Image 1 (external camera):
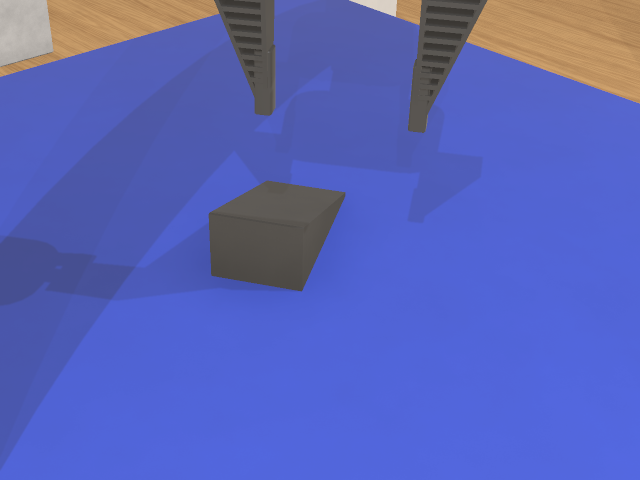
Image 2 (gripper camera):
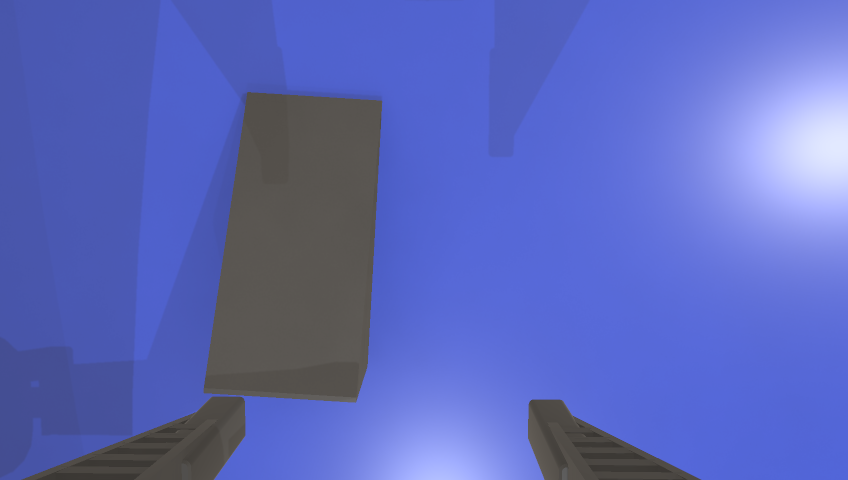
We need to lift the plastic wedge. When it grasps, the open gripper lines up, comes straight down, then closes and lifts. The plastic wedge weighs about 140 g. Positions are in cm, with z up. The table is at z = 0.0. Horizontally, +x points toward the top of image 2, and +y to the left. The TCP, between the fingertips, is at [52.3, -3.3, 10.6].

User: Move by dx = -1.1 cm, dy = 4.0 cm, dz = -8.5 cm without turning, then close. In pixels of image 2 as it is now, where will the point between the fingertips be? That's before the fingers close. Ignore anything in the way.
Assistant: [303, 362]

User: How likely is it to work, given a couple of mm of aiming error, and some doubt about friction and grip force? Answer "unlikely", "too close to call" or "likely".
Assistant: likely

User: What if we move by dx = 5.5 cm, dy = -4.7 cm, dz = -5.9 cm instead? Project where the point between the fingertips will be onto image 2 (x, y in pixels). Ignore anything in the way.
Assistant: [530, 204]
